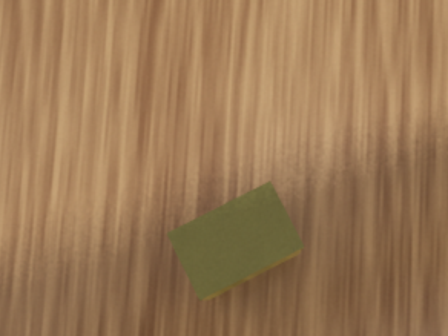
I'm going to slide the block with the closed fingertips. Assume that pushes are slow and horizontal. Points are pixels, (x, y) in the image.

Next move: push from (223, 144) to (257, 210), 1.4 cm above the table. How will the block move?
It slides, and turns clockwise by about 25° (seen from above).

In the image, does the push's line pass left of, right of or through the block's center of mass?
Right of it

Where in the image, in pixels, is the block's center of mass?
(237, 244)

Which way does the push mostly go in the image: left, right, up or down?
down
